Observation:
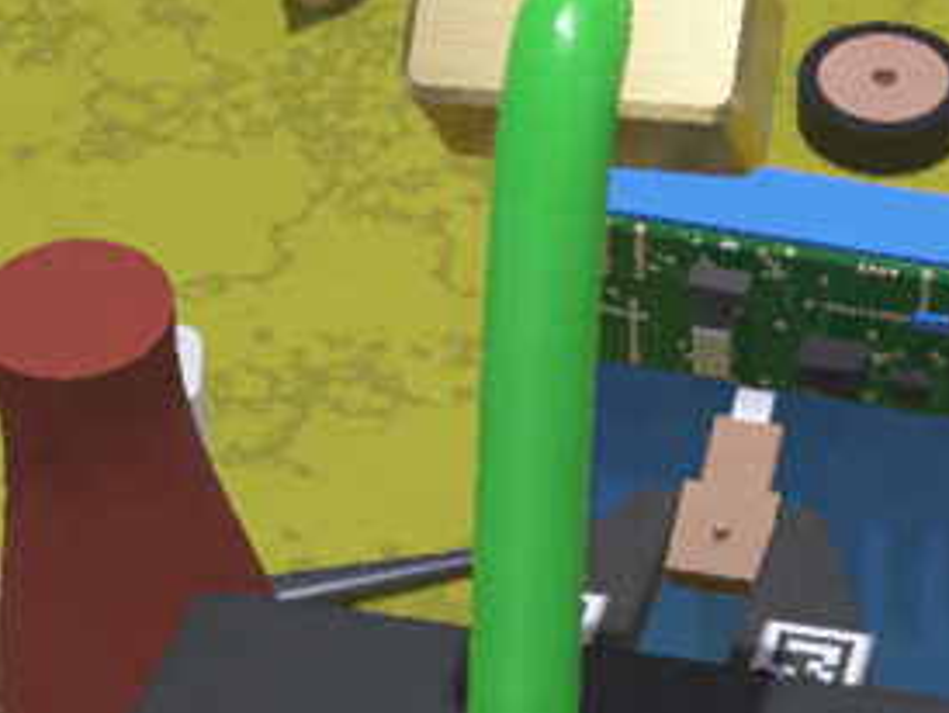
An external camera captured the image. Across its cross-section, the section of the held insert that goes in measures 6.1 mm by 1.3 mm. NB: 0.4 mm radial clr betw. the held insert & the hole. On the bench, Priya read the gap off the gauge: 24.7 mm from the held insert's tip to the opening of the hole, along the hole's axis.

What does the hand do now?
Swing the held insert's tail end 3° to the left and 14° nearer to the camera, pivoting on its leading end. Move the held insert 11.1 mm to the right and 18.0 mm further from the camera. Then push it straight in.
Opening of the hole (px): [827, 379]
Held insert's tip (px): [756, 392]
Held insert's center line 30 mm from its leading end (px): [721, 549]
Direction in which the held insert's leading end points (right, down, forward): [0.18, -0.88, 0.44]
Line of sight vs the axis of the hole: 46°
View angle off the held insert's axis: 61°
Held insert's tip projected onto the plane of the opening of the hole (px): [786, 292]
